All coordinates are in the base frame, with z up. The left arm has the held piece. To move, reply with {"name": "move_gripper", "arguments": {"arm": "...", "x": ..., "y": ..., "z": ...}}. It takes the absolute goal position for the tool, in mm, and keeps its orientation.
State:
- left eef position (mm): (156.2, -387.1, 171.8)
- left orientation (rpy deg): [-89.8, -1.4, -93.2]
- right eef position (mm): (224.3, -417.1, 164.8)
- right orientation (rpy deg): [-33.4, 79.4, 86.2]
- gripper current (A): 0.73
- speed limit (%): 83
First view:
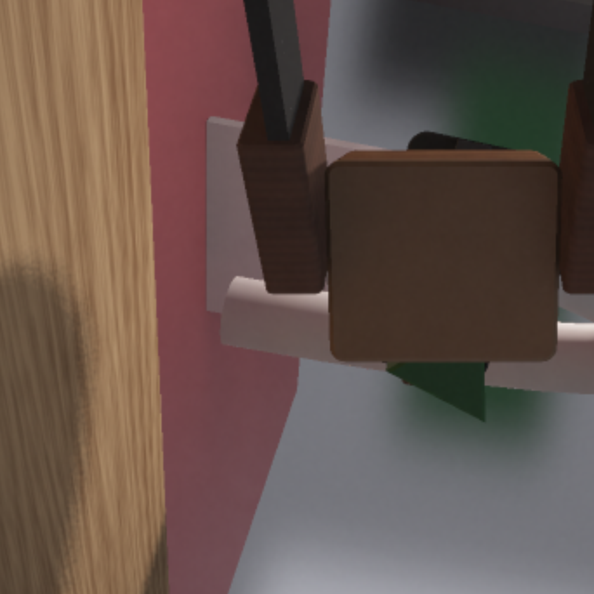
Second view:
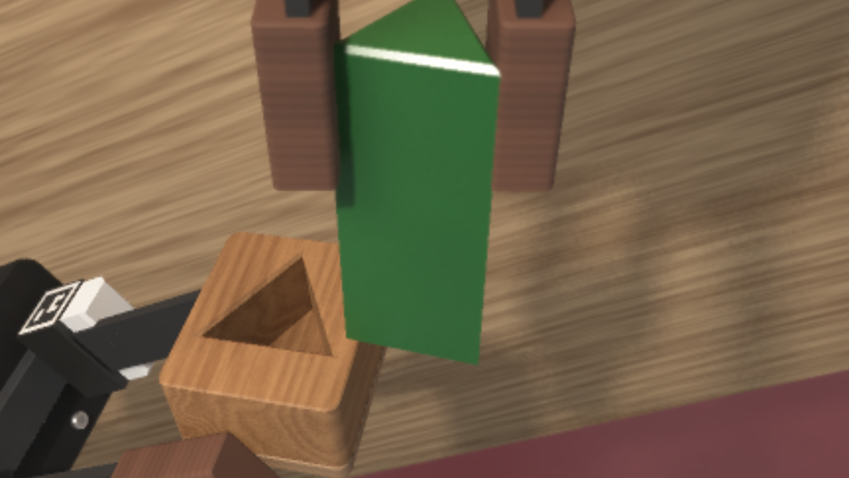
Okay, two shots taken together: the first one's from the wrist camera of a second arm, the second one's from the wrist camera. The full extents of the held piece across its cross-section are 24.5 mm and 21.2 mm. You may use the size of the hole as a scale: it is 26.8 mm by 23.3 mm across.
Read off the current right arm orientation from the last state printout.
[-33.4, 79.4, 86.2]

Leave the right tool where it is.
{"name": "move_gripper", "arguments": {"arm": "right", "x": 224.3, "y": -417.1, "z": 164.8}}
